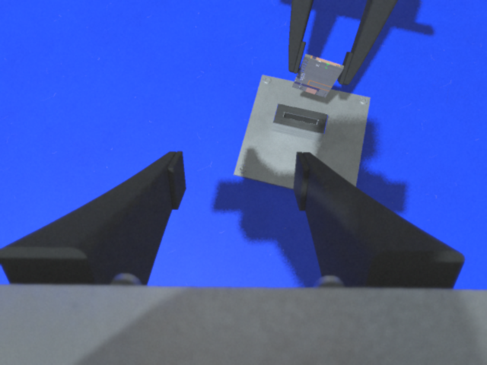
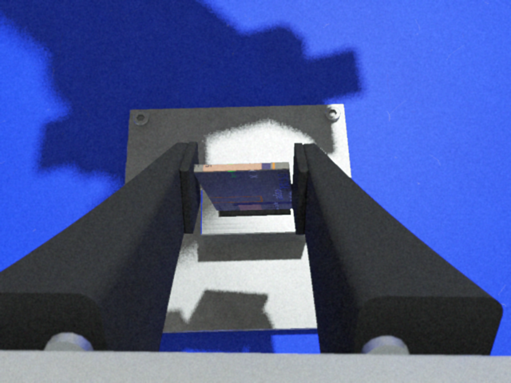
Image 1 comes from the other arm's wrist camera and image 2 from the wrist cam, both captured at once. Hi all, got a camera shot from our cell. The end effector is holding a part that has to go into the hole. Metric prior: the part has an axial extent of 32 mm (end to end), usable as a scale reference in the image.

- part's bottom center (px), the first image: (308, 91)
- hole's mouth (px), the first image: (300, 118)
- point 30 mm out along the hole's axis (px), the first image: (307, 96)
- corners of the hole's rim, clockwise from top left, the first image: (284, 112), (318, 119), (317, 124), (283, 117)
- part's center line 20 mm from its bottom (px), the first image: (318, 73)
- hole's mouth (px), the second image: (254, 210)
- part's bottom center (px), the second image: (254, 206)
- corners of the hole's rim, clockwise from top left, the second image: (219, 205), (290, 203), (290, 214), (219, 216)
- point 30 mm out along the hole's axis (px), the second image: (254, 180)
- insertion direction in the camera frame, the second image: [0.01, 0.35, 0.94]
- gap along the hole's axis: 25.3 mm
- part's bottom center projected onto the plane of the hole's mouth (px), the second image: (255, 228)
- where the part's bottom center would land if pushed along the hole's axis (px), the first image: (302, 110)
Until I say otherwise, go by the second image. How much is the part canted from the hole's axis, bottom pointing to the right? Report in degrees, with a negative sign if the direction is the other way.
6.1
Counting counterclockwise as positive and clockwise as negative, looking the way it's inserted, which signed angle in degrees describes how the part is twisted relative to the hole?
-2.0°
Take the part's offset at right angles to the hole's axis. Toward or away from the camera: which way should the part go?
Away from the camera
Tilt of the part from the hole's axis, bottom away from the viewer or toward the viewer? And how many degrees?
0.1 deg away
